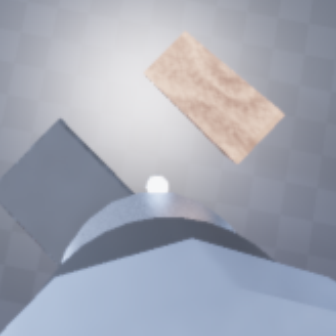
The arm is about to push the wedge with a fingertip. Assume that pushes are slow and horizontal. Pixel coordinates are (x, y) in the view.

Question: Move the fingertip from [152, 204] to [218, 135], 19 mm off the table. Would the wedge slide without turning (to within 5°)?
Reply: No.
